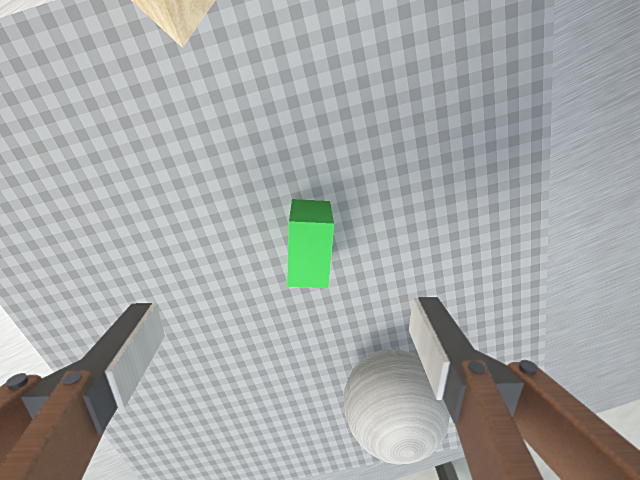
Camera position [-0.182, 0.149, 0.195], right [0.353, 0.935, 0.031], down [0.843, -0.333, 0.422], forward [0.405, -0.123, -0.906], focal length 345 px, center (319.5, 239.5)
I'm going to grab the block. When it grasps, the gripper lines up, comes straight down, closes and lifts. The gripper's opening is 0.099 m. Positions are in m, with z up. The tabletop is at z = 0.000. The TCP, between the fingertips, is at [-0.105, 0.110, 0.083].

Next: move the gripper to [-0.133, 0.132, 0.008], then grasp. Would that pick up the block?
No

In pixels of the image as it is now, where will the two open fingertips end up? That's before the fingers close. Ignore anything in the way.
[222, 182] and [400, 180]

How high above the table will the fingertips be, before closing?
0.008 m

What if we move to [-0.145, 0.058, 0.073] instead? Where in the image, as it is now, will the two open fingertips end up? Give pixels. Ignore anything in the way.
[3, 267] and [255, 262]

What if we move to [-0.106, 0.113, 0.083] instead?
[167, 314] and [418, 309]

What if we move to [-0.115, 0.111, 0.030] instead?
[192, 239] and [381, 236]

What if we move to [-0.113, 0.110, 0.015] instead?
[200, 232] and [374, 229]
